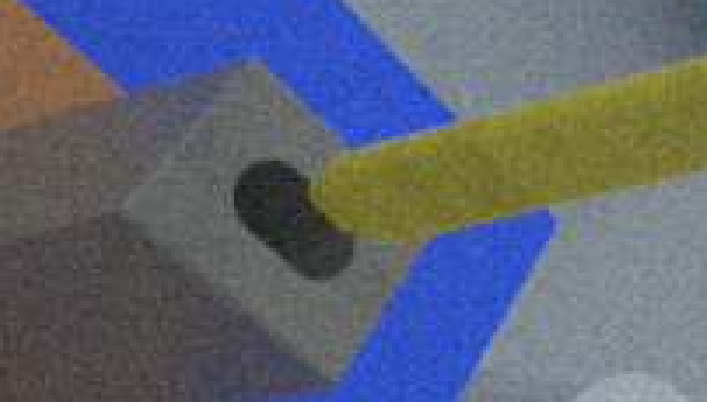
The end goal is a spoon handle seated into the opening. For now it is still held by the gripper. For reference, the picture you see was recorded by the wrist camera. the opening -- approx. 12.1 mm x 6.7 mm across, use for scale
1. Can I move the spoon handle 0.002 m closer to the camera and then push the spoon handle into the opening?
Not yet. That move goes the wrong way. Move the spoon handle 0.002 m farther from the camera. Then guide it straight in.
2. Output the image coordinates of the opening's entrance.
(296, 220)
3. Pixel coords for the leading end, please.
(336, 207)
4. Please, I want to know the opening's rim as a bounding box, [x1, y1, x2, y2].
[233, 158, 355, 281]
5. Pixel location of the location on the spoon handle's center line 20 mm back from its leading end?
(532, 157)
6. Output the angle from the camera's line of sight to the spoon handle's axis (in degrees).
41
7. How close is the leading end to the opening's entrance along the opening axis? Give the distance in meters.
0.007 m
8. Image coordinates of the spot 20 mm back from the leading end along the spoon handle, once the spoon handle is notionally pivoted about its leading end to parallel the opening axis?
(535, 156)
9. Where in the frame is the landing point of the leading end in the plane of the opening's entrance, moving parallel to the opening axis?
(272, 223)
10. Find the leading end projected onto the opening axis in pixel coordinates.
(360, 204)
